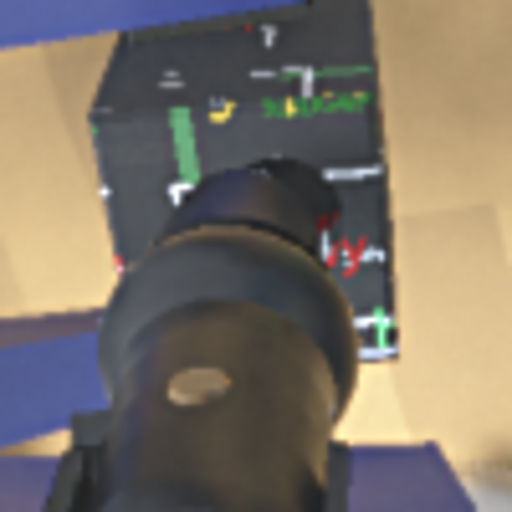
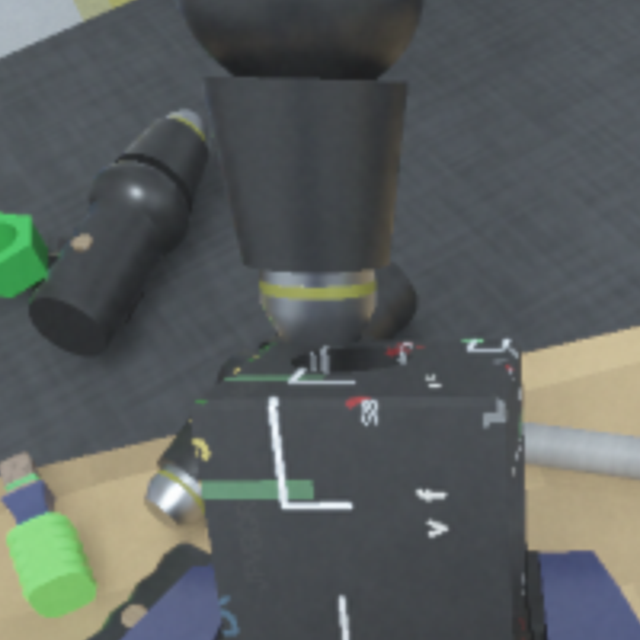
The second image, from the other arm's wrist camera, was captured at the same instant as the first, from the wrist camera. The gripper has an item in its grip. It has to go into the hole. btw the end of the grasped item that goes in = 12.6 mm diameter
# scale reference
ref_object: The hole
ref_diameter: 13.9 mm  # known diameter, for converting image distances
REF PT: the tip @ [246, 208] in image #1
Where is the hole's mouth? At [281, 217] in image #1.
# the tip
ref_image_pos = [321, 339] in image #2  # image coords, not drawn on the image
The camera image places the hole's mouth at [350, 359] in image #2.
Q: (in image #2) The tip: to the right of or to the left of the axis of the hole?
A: left
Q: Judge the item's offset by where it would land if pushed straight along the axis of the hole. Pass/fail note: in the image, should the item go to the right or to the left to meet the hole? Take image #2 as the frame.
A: To the right
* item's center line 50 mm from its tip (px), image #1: [221, 435]
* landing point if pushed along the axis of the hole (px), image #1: [247, 199]
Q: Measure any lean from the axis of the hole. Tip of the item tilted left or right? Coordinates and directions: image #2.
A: Left
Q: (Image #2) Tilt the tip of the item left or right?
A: Right
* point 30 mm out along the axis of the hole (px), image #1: [271, 326]
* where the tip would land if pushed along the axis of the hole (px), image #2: [324, 366]
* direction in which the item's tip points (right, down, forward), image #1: [-0.08, -0.57, 0.82]
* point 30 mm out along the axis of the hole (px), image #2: [324, 74]
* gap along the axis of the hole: 3.0 mm
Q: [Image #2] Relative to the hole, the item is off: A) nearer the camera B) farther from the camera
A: A
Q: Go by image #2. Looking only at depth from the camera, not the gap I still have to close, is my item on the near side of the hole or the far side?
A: It's on the near side.
